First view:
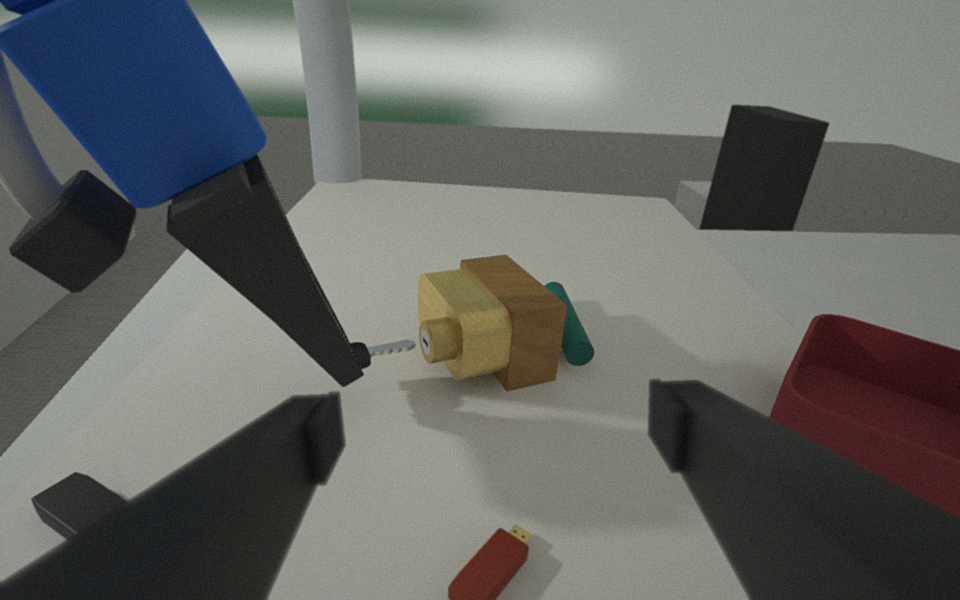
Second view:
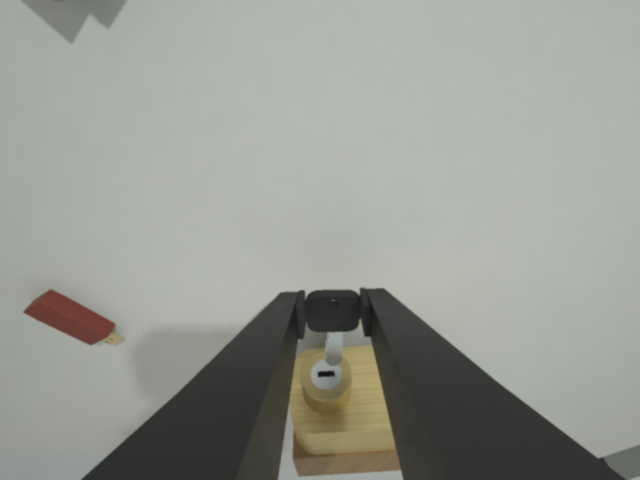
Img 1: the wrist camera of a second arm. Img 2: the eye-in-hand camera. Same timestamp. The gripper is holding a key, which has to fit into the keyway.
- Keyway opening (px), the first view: (425, 342)
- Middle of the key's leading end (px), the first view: (414, 344)
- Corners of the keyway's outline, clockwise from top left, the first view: (423, 336), (428, 343), (428, 348), (423, 340)
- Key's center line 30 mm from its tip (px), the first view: (355, 355)
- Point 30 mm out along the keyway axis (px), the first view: (366, 352)
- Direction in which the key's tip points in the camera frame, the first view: [0.92, -0.16, 0.36]
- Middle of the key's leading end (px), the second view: (332, 363)
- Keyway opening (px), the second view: (326, 373)
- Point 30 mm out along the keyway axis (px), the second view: (323, 332)
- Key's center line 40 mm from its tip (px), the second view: (333, 298)
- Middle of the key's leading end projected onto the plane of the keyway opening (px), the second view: (333, 369)
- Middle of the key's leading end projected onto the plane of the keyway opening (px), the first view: (423, 342)
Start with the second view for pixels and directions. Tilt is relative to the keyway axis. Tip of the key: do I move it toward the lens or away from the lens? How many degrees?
Away from the lens, 2°
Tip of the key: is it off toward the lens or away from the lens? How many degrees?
Toward the lens, 2°
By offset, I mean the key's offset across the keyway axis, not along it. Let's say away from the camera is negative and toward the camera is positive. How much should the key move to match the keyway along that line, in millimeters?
+1.9 mm
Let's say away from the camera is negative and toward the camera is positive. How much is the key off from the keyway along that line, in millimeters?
-1.9 mm
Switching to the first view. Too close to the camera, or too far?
Too far.
